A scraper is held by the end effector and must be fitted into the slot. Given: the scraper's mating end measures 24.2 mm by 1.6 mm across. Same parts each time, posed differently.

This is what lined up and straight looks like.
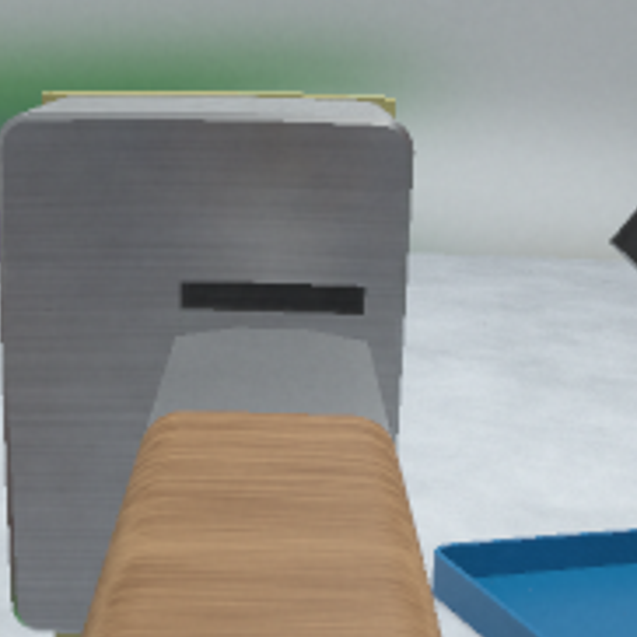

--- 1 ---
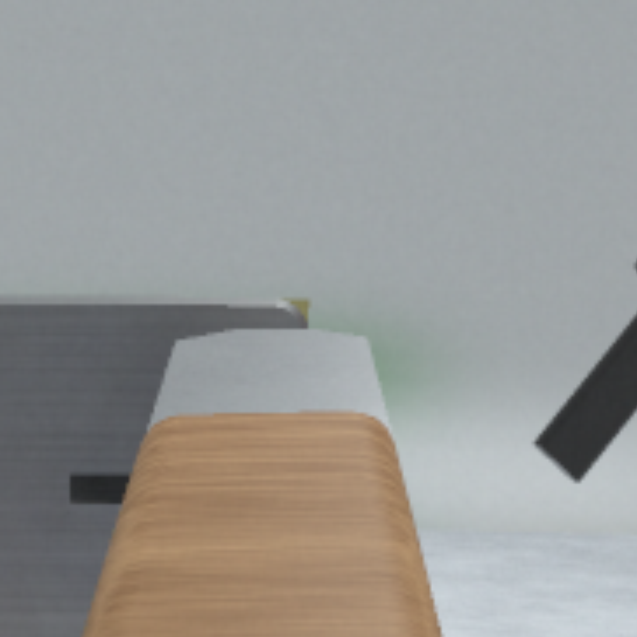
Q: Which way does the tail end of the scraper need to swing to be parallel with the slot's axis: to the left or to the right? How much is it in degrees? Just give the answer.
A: 0°
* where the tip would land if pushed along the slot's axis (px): [272, 330]

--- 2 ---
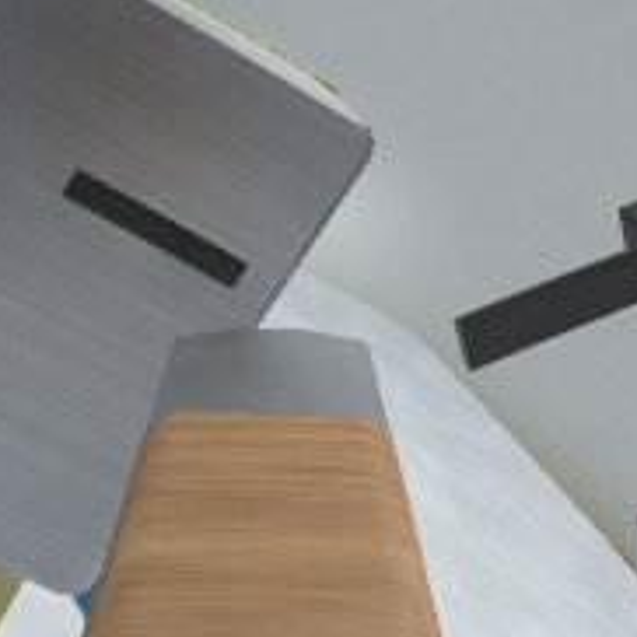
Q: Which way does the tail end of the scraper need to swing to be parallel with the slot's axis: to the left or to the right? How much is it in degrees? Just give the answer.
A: right, 5°
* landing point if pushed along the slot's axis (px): [262, 309]

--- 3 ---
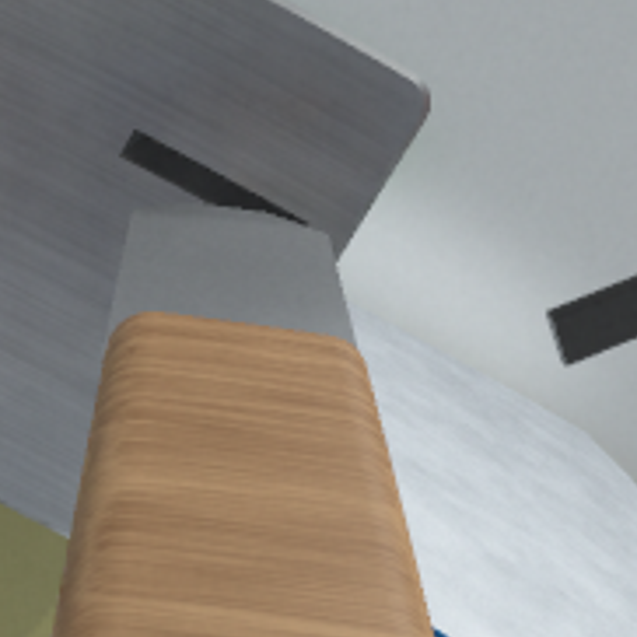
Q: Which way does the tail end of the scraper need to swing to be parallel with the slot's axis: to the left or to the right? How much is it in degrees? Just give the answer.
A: left, 2°
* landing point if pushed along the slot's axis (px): [232, 199]

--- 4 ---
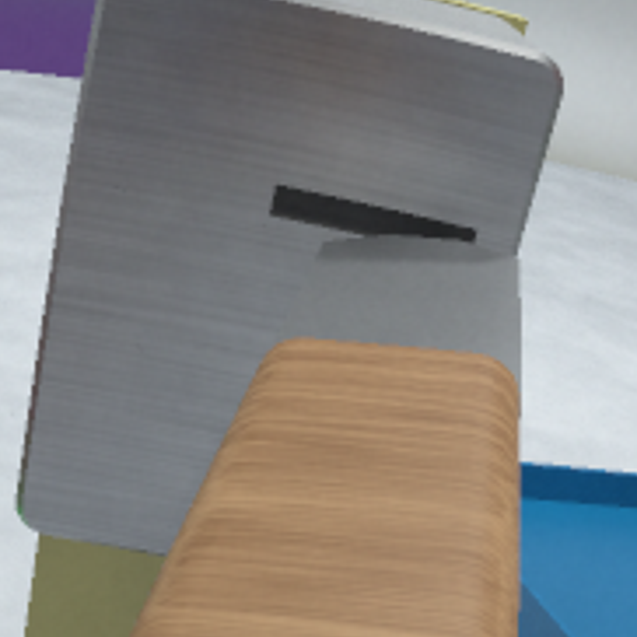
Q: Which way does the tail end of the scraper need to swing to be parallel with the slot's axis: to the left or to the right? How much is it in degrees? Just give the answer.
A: right, 7°
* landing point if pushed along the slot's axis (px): [422, 230]

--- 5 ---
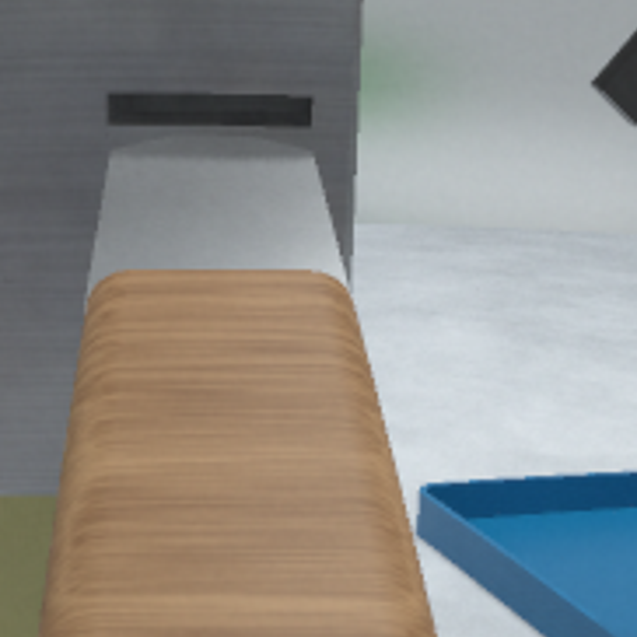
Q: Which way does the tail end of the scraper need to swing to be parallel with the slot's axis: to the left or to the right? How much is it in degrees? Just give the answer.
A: left, 3°
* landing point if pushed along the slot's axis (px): [214, 131]

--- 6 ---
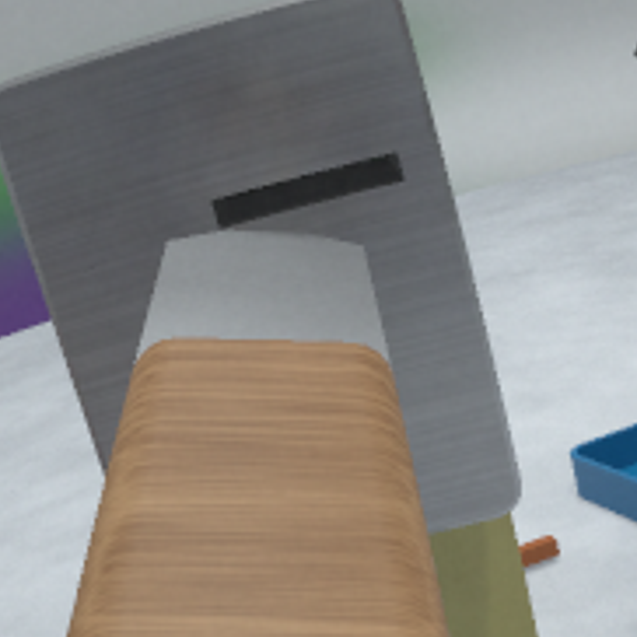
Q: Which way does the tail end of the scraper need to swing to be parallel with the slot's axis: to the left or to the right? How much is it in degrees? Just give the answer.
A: 0°
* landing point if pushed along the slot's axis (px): [266, 214]

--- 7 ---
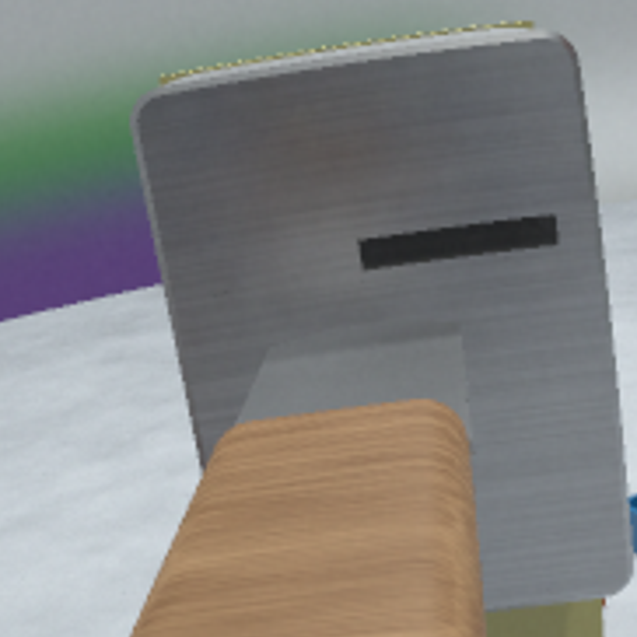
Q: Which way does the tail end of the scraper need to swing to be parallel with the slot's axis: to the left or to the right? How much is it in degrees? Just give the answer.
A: right, 3°
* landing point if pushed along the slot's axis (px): [365, 313]
